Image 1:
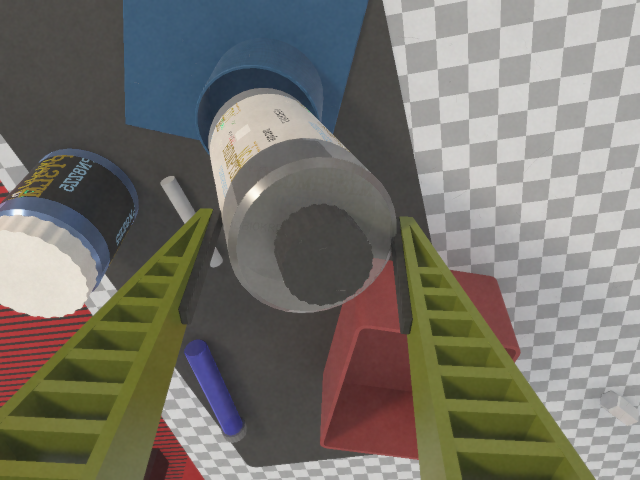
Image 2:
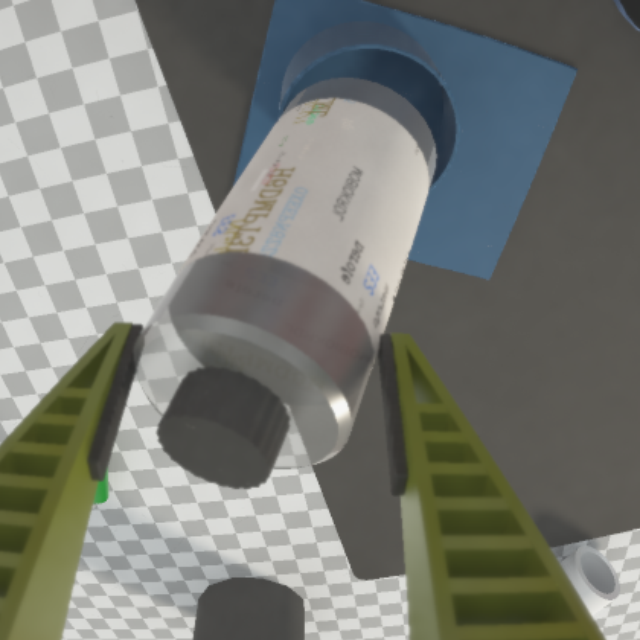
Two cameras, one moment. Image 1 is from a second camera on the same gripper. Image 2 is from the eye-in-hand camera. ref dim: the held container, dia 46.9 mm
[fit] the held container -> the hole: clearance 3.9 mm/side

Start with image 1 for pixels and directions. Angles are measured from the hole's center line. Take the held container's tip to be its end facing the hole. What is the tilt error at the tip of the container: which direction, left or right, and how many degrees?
Left, 12°

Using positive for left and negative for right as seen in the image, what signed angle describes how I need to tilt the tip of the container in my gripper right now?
-12°

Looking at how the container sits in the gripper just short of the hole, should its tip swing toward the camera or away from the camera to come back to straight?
Its tip should swing 16° toward the camera.

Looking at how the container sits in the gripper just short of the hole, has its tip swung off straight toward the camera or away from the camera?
Its tip has swung 16° away from the camera.

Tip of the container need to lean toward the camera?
Yes

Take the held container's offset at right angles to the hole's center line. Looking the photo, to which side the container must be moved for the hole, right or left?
Left

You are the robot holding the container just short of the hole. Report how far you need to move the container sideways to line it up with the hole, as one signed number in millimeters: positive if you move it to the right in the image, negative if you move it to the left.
-4.1 mm

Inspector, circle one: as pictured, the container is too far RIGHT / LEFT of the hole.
Right
